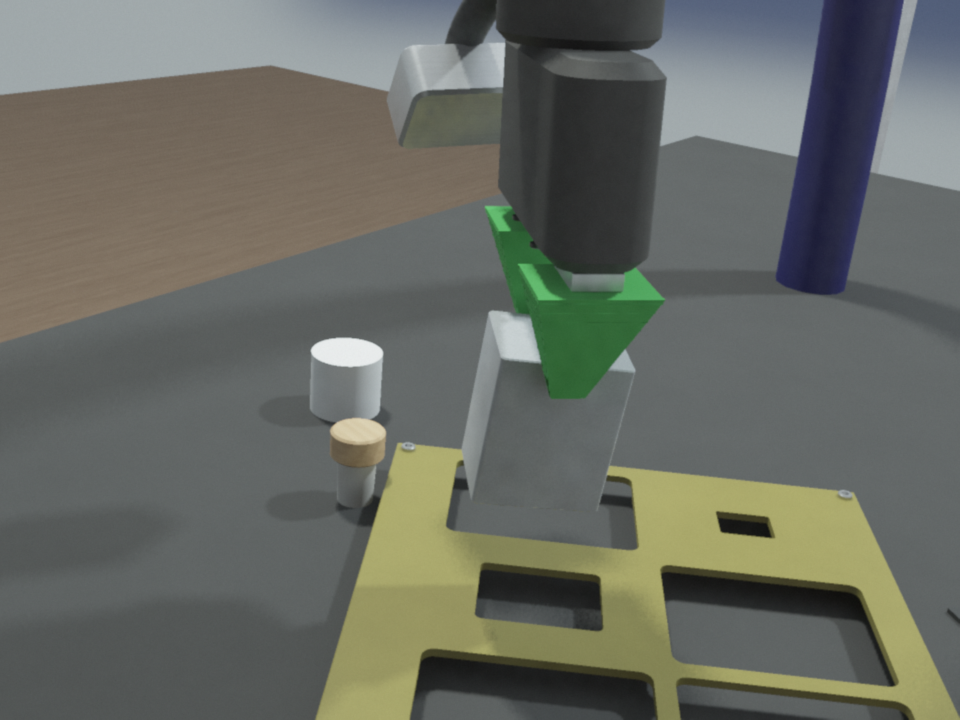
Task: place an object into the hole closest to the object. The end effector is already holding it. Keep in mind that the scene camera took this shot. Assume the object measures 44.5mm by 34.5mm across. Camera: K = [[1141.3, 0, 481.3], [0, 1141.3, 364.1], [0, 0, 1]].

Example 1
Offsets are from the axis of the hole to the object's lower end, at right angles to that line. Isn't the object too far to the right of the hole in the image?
No
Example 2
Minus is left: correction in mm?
9.4 mm
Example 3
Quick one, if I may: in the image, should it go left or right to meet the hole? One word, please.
right
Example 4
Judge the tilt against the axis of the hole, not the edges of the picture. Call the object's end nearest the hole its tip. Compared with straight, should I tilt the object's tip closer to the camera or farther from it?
Closer to the camera.
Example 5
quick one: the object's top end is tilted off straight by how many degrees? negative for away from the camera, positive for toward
+4°
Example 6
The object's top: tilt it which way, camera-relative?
Away from the camera.
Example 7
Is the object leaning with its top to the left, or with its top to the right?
Top to the right
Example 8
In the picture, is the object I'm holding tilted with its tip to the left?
Yes
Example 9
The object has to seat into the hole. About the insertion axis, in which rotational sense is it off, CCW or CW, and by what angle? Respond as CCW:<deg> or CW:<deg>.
CCW:11
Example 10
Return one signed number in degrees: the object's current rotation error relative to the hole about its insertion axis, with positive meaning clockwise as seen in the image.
-11
